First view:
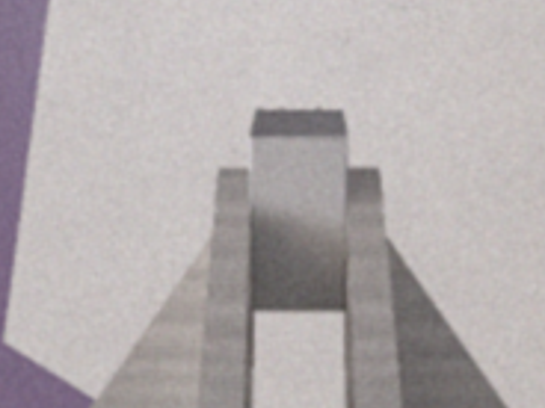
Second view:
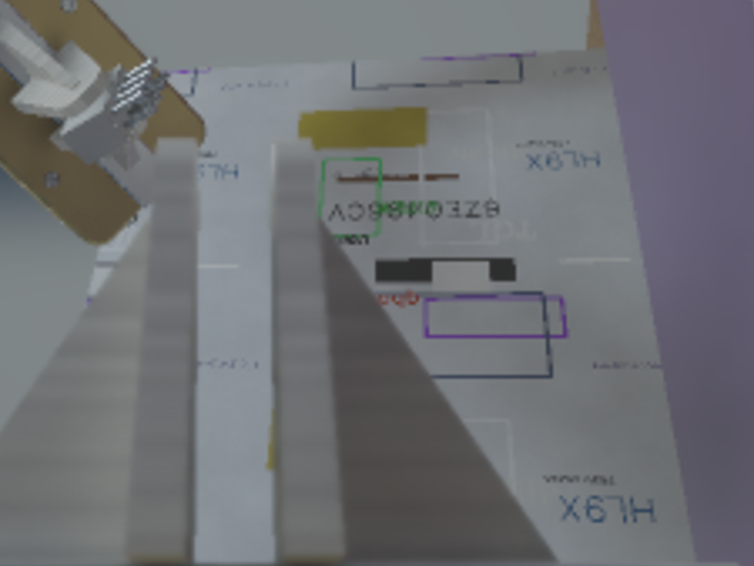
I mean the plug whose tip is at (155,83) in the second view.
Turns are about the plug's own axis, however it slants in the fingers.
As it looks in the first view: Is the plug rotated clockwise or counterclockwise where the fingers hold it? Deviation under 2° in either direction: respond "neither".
neither
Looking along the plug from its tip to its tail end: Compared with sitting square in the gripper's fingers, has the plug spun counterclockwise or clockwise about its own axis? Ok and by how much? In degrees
0°
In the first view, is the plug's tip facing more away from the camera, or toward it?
Away
